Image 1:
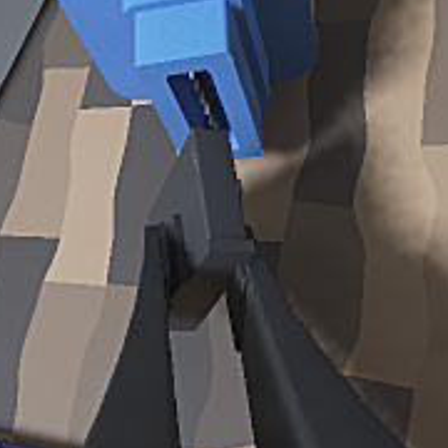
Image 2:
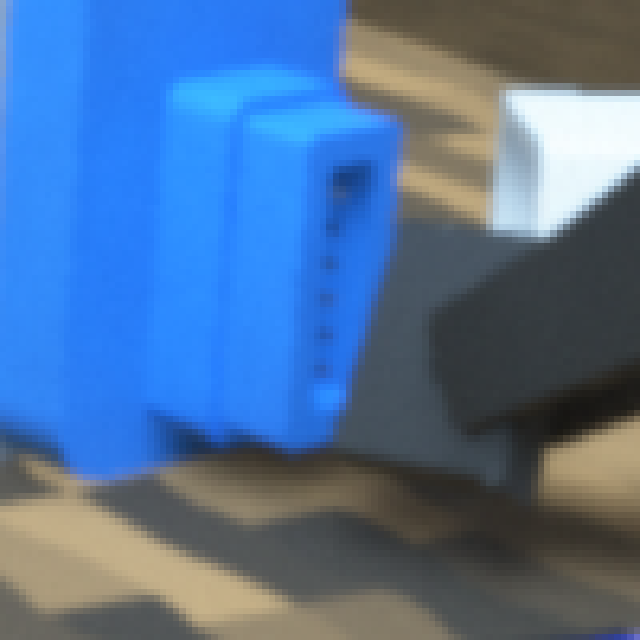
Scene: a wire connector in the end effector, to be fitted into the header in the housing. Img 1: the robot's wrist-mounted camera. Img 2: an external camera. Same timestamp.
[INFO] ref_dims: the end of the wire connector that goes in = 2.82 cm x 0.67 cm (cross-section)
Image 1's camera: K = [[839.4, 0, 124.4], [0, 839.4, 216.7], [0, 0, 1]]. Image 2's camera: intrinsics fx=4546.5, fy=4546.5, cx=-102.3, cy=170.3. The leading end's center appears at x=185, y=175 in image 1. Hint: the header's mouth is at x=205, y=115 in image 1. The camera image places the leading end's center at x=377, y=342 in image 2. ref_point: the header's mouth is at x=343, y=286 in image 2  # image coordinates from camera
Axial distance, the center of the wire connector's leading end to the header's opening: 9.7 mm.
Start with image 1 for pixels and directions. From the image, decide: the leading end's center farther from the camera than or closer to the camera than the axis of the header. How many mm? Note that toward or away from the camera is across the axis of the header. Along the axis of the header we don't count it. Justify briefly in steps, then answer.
Image 1: leading end at x=185, y=175, header at x=205, y=115
Image 2: leading end at x=377, y=342, header at x=343, y=286
Let g be the gap along the axis, d the offset away from image 1's camera, and s the offset to the right in image 1
s ≈ -3.7 mm
In image 1 it looks 10.5 mm out along the axis: 0.87 g + 0.49 d + 0.01 s = 10.5
In image 2 it looks 4.7 mm across the axis (down is positive): 0.99 d - 0.15 s = 4.7
Solving: g = 9.8 mm, d = 4.2 mm
Answer: Farther, 4.2 mm
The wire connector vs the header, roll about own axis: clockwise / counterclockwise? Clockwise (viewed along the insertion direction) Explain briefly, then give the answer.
Across its leading end, its midline runs from x=167, y=174 to x=203, y=176
Matched to the header, that would run from x=167, y=180 to x=203, y=171
So it's rolled about 31° clockwise
Answer: Clockwise
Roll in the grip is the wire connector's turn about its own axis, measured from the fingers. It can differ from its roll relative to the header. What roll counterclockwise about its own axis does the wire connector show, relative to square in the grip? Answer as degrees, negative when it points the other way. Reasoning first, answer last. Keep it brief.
Across its leading end, its midline runs from x=167, y=174 to x=203, y=176
Square in the fingers, that would run from x=166, y=177 to x=204, y=174
So it's rolled about 13° clockwise
Answer: -13
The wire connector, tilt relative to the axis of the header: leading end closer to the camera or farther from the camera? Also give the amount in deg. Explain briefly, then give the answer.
If it were straight, the wire connector would be seen about 64° from end-on
It's seen about 57° from end-on
Its rear end leans 64 - 57 = 7° closer to the camera, so its leading end points farther from the camera
Answer: Farther, 7°
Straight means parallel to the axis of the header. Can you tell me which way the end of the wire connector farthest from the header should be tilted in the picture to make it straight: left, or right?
Left
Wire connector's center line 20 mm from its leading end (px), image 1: x=199, y=276
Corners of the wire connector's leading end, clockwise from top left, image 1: x=191, y=126, x=229, y=129, x=180, y=217, x=147, y=215
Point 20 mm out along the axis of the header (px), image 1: x=208, y=219
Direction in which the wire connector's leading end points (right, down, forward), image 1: [-0.08, -0.86, 0.51]
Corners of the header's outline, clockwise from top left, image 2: x=331, y=168, x=375, y=160, x=355, y=401, x=311, y=412
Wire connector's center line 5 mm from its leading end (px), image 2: x=414, y=348
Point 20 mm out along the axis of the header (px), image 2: x=476, y=330
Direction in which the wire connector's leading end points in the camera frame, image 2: [-0.76, -0.11, 0.65]
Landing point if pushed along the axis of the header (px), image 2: x=314, y=320
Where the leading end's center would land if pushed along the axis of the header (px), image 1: x=184, y=127
